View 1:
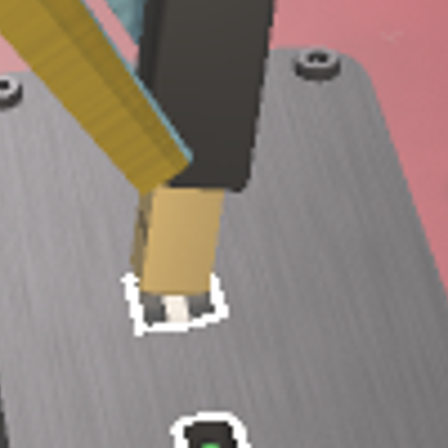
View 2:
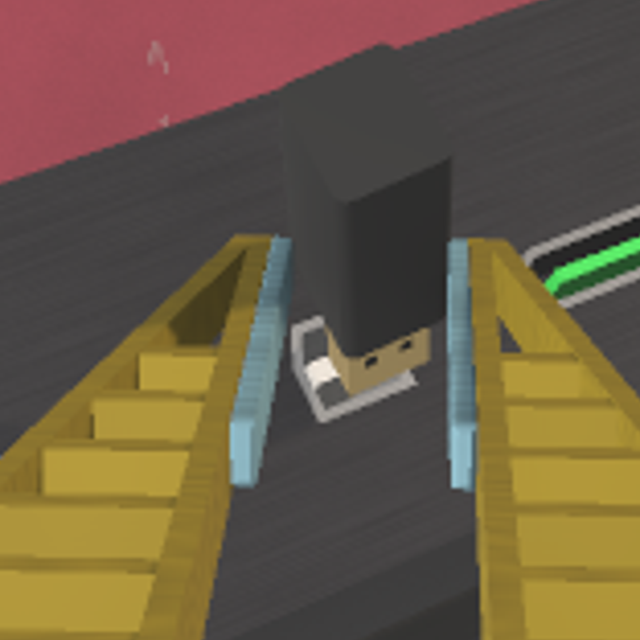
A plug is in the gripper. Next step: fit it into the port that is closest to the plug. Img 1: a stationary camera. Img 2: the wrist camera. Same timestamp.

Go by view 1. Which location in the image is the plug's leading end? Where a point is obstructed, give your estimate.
[170, 280]

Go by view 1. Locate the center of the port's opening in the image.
[176, 300]

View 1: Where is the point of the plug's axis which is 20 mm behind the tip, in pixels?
[196, 97]

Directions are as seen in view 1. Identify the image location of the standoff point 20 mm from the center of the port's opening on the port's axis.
[172, 136]

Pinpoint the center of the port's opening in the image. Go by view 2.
[346, 358]

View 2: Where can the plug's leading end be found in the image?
[371, 347]

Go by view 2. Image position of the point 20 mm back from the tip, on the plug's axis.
[368, 246]

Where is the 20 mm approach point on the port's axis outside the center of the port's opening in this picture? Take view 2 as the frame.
[398, 278]

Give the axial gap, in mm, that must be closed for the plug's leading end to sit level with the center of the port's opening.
4 mm

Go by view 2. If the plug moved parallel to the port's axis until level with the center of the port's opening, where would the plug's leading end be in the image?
[362, 360]

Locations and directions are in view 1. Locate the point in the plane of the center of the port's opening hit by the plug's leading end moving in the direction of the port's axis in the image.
[170, 309]

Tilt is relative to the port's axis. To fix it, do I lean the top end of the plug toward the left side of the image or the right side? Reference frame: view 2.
Right side

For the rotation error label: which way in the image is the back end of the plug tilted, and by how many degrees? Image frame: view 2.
Left, 14°

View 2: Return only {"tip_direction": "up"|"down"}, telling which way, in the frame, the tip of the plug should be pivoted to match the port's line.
{"tip_direction": "up"}

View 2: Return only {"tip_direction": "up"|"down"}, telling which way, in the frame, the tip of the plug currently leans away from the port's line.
{"tip_direction": "down"}
